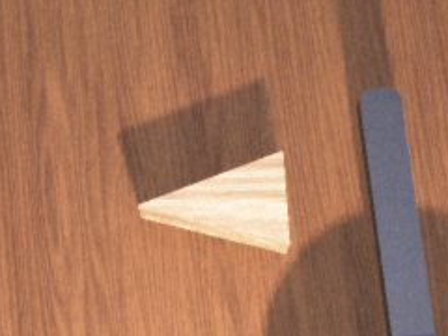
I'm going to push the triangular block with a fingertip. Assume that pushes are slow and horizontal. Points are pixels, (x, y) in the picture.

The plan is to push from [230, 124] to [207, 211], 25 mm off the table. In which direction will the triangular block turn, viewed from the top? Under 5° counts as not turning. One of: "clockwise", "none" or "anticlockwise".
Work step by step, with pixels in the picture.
In the picture, it goes mostly down.
The center of mass is at [236, 206].
The push's line passes left of the center of mass.
Pushing down, left of the center of mass, turns it counterclockwise.
Answer: anticlockwise
